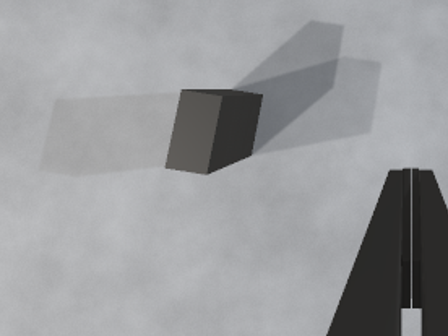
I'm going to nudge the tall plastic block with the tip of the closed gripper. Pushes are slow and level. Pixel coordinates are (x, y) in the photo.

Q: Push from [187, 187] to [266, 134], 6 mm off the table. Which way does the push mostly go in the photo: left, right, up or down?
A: right

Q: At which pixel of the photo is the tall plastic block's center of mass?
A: [220, 126]

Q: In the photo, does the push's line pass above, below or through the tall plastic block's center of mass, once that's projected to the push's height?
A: Below it

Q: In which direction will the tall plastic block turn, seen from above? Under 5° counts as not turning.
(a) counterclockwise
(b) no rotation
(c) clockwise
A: a
